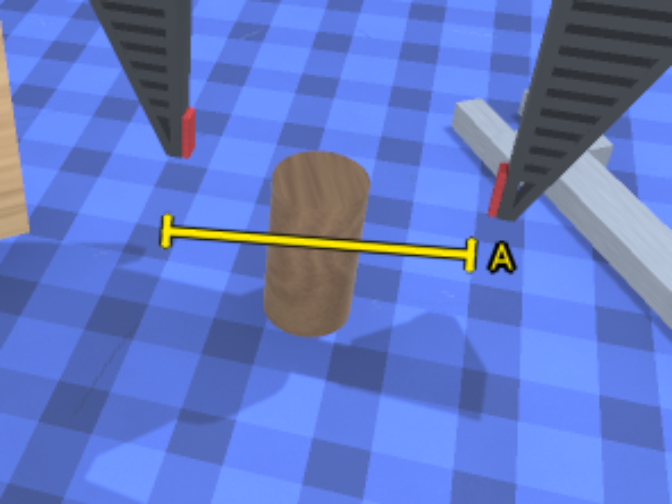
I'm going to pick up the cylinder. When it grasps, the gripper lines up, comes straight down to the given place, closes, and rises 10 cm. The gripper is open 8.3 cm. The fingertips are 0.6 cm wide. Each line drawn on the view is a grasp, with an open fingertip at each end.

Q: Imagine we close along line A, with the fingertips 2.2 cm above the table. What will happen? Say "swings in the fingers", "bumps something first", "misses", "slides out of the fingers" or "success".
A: success
